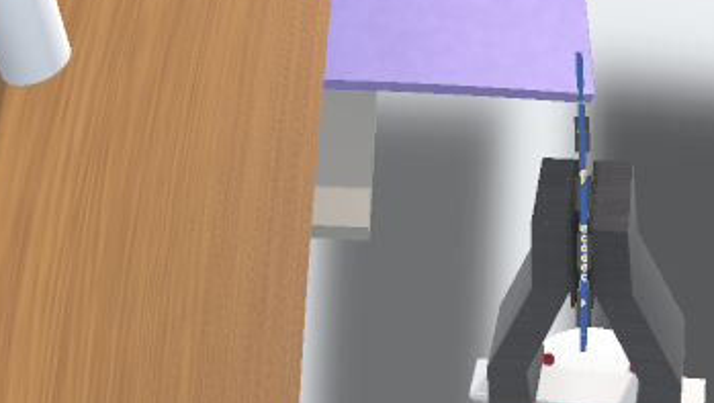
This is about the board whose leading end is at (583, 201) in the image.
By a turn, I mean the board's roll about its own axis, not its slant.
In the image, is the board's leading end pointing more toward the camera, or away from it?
Toward
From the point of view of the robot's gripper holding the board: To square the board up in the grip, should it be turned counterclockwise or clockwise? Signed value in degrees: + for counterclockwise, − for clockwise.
4
